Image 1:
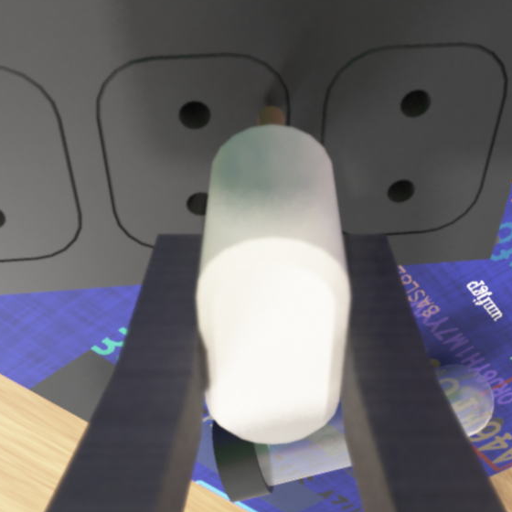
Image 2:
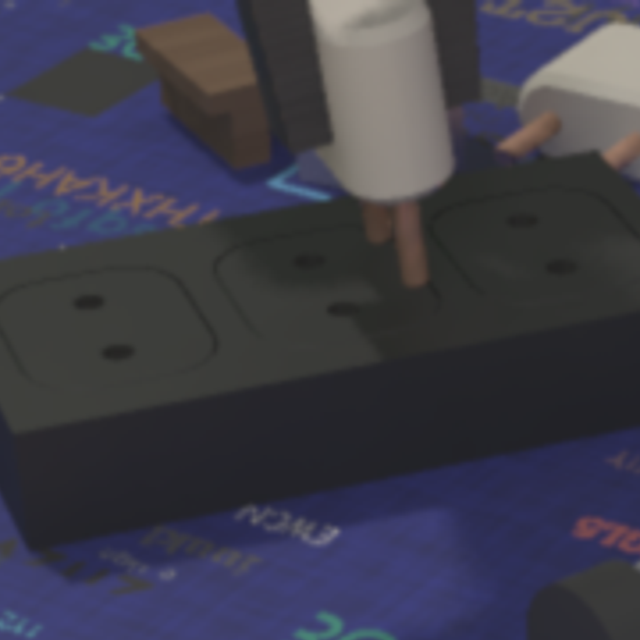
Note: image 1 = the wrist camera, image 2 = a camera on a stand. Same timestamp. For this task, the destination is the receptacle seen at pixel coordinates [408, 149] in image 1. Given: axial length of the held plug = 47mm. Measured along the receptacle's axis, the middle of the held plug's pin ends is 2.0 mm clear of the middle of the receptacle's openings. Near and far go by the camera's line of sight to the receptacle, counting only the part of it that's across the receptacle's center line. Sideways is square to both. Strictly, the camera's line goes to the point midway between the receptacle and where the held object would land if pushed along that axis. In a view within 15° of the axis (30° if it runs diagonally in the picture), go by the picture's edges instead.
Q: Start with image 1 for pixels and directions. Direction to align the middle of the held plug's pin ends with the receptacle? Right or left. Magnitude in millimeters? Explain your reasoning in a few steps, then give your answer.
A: Tip at (270, 163), receptacle at (408, 149)
Gap along the axis ≈ 2.0 mm
Pushed straight in, it lands at (269, 157)
Its miss has a component of 133.3 px left
Scale that way ≈ 5.51 px/mm
Offset = 133.3 / 5.51 = 24.2 mm
Answer: Right, 24.2 mm

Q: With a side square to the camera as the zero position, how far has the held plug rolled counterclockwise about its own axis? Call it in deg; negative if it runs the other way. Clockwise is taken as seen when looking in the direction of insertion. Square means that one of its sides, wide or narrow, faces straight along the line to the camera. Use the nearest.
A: -1

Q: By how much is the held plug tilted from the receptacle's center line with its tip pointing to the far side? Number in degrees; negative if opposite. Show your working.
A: Tip at (270, 163)
30 mm back along its center line: (271, 273)
If it were straight, that would be at (294, 277)
The difference has a component of 10.6 px to the near side
At about 5.04 px/mm, that's 10.6 / 5.04 = 2.1 mm
Its rear end leans asin(2.1 / 30) = 4° that way, so its tip points to the far side
Answer: 4

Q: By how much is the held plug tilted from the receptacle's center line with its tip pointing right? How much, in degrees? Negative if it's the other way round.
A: 5

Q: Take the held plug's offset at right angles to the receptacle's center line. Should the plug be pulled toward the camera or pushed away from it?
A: pushed

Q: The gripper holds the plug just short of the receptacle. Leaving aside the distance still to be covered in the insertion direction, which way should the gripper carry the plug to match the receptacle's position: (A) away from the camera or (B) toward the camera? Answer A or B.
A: A
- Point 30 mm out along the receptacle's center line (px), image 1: (461, 256)
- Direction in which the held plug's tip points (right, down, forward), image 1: [0.00, -0.63, 0.78]
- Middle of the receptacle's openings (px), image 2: (541, 243)
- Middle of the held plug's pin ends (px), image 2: (398, 260)
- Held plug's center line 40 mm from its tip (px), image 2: (359, 34)
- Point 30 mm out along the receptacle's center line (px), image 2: (539, 76)
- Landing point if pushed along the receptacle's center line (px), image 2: (398, 270)

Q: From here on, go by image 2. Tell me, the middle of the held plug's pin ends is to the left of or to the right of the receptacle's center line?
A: Left
